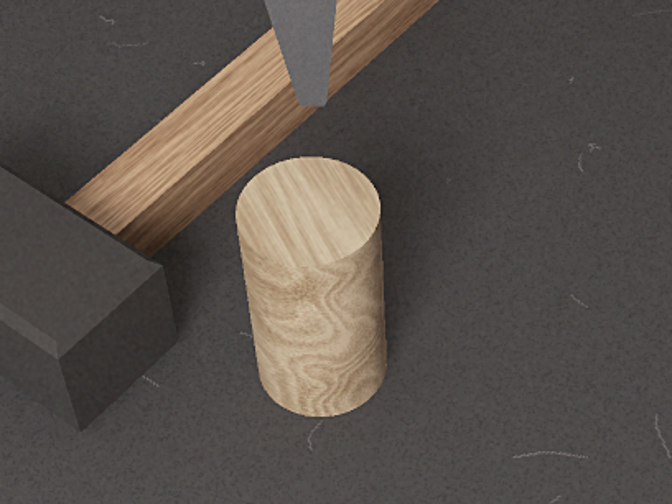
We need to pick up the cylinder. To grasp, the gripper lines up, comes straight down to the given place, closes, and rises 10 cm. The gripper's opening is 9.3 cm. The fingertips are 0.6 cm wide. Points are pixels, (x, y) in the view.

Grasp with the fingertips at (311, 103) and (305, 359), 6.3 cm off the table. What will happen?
It's held firmly, and lifts cleanly.
